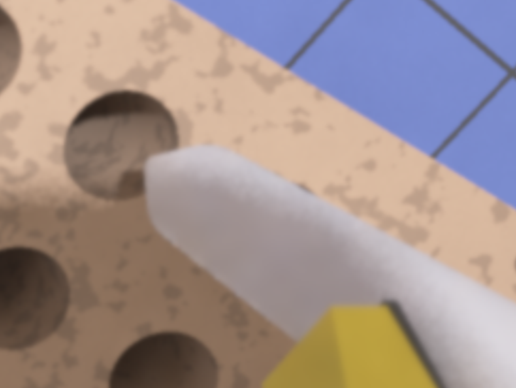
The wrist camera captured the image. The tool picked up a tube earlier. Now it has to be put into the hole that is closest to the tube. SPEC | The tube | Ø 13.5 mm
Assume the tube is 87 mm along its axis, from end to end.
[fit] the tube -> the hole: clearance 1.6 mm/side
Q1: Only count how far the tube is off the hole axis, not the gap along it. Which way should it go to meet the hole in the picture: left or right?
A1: Left
